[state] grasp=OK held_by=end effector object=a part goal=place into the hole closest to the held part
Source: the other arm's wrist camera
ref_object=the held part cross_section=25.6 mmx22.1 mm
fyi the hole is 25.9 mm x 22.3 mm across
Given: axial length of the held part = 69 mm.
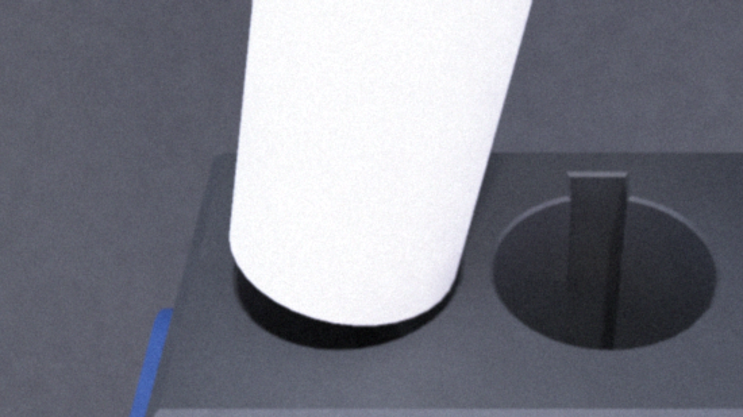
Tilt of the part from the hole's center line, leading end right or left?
left

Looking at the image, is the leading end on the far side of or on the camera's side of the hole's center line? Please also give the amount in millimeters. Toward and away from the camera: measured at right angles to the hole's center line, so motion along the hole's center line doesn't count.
0 mm

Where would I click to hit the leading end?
(345, 245)

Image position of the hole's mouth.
(349, 266)

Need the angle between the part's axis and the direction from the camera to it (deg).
50.4

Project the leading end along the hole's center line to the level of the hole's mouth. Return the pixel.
(348, 266)
